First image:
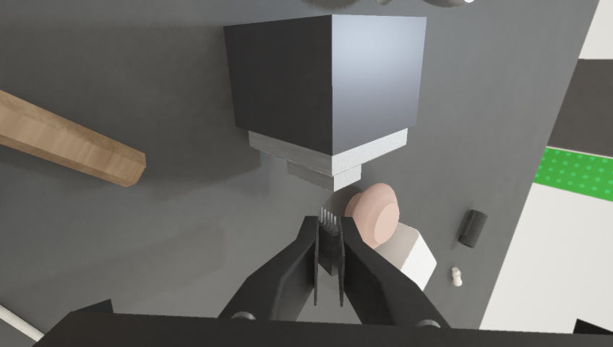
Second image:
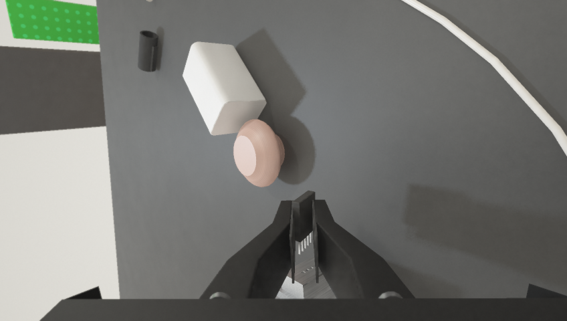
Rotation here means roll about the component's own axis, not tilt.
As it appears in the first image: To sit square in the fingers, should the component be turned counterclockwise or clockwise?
clockwise
